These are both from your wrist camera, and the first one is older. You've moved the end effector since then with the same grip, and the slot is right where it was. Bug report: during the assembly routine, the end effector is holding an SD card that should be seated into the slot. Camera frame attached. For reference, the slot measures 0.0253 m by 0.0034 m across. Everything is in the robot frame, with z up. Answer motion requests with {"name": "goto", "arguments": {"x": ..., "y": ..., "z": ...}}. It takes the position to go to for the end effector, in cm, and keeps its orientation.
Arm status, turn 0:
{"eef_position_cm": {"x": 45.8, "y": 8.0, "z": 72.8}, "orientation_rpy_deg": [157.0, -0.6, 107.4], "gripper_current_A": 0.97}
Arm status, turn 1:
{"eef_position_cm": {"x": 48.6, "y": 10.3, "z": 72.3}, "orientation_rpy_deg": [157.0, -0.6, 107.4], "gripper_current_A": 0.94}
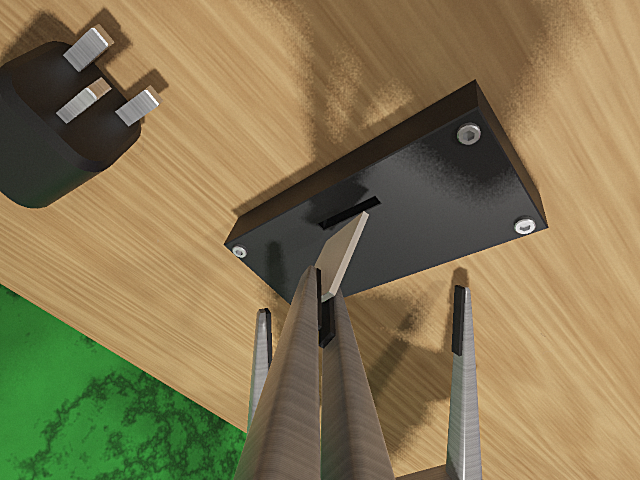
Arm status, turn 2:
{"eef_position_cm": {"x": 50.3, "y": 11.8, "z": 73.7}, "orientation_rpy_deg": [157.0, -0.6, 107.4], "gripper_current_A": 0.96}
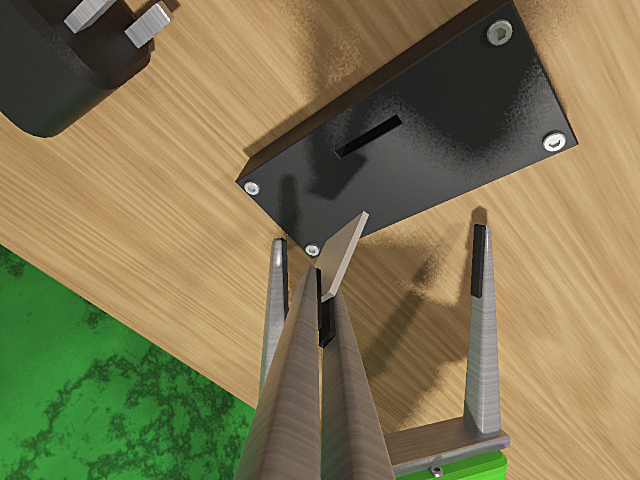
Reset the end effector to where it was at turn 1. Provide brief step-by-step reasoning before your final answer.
Now at {"x": 50.3, "y": 11.8, "z": 73.7}
Move by {"x": -1.7, "y": -1.5, "z": -1.4}
x: 50.3 - 1.7 = 48.6
y: 11.8 - 1.5 = 10.3
z: 73.7 - 1.4 = 72.3
So: {"name": "goto", "arguments": {"x": 48.6, "y": 10.3, "z": 72.3}}
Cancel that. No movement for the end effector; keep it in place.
{"name": "goto", "arguments": {"x": 50.3, "y": 11.8, "z": 73.7}}
